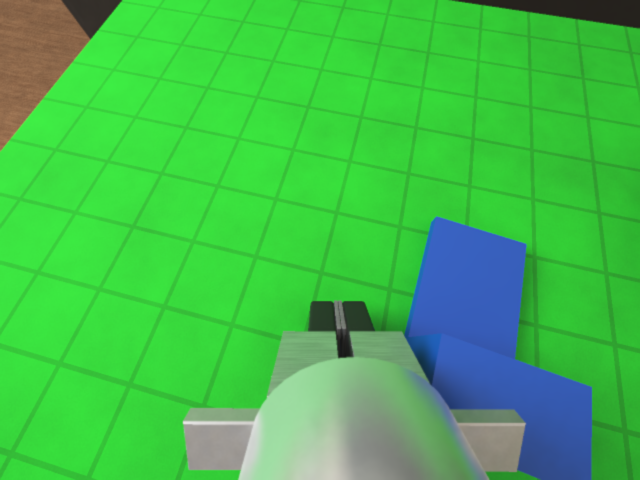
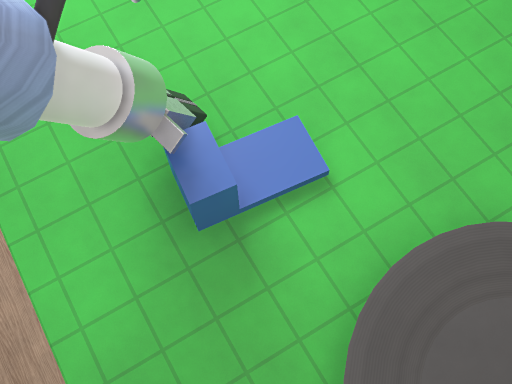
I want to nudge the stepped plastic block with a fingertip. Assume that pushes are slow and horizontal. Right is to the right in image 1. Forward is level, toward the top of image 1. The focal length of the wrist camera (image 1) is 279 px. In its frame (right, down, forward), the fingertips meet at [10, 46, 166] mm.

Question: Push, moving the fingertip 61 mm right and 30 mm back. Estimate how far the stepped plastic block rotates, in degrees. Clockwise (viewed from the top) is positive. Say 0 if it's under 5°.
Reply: -46
